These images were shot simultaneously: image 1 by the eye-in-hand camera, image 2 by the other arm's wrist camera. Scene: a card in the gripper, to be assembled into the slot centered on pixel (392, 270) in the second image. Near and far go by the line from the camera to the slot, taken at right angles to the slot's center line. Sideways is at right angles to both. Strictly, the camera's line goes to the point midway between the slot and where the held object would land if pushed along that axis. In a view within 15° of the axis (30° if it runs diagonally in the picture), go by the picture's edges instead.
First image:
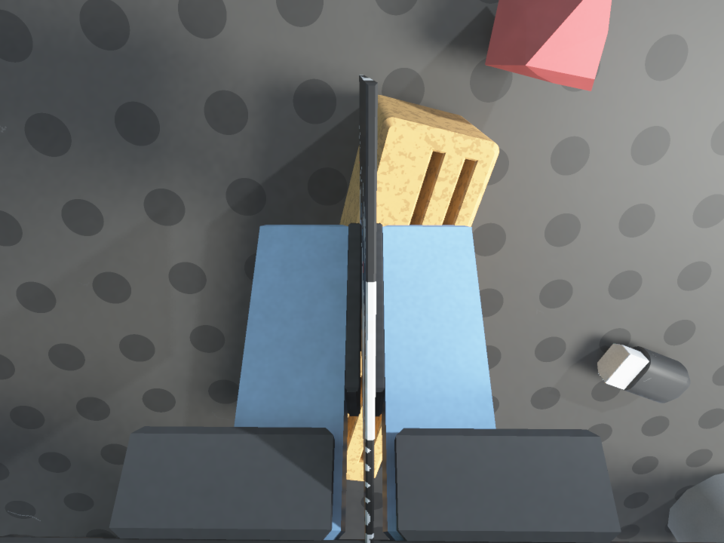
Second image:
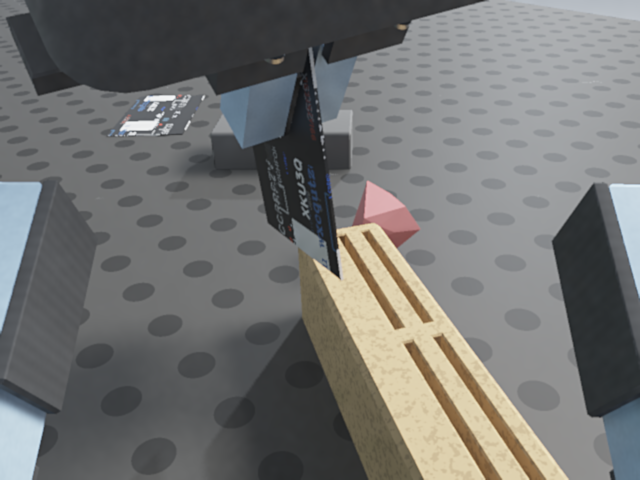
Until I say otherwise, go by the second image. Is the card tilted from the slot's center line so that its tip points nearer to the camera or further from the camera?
Nearer
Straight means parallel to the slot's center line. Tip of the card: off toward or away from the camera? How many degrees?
Toward, 3.5°
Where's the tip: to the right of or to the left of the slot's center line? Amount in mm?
Left, 30.8 mm
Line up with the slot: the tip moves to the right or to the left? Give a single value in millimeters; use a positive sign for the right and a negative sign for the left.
30.8
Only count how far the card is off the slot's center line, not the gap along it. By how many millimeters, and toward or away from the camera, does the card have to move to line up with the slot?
6.7 mm toward the camera.
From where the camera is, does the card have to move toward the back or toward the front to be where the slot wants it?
front
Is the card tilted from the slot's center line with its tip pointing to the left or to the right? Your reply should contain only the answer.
Right
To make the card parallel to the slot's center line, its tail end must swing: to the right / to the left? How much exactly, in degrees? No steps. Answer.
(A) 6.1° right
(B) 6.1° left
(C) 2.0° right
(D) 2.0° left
A
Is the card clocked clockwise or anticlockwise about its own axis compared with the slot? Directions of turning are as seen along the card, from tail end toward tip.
Anticlockwise
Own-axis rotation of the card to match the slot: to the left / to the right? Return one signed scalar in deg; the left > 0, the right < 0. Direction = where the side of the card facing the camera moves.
14.0
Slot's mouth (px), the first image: [437, 252]
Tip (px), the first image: [361, 187]
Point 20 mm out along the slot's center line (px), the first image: [453, 287]
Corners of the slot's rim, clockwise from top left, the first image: [465, 159], [475, 161], [414, 330], [405, 329]
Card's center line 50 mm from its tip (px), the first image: [364, 255]
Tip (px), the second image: [301, 248]
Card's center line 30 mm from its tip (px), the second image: [287, 167]
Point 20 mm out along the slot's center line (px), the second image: [394, 219]
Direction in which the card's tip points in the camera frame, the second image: [0.13, 0.87, 0.47]
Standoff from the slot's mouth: 4.7 mm
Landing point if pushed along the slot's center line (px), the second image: [302, 260]
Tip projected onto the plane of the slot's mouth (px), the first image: [360, 181]
